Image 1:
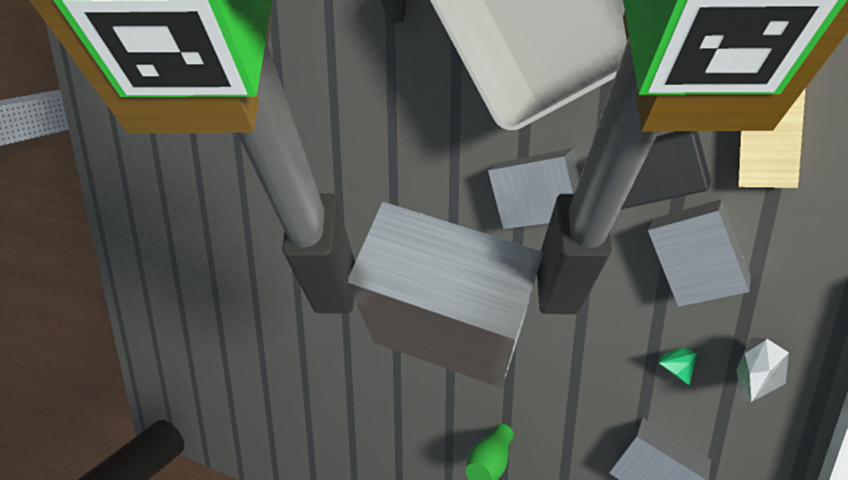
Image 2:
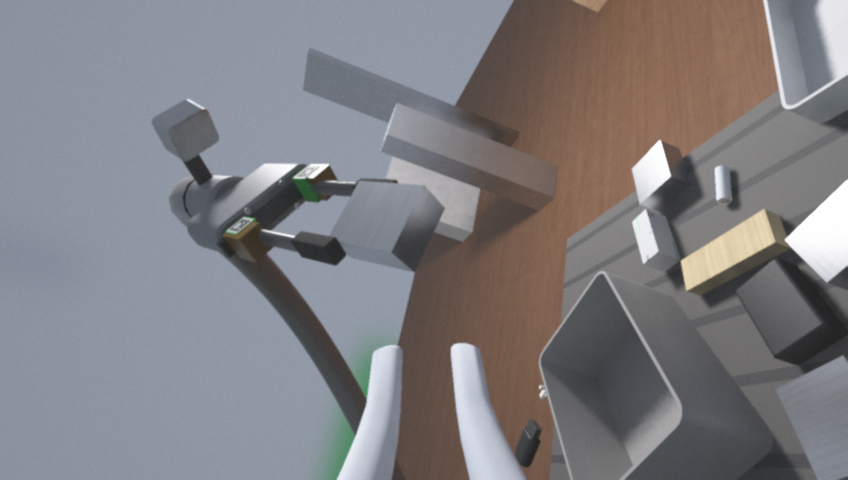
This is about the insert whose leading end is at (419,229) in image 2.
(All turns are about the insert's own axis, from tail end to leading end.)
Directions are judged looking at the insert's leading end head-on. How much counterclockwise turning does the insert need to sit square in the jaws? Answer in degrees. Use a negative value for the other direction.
-20
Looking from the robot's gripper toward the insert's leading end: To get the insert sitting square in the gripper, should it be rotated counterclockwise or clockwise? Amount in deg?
20° counterclockwise
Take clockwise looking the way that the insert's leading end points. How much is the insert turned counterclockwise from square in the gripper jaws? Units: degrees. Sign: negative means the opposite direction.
-20
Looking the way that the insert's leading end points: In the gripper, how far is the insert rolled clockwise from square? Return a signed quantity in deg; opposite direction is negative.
20
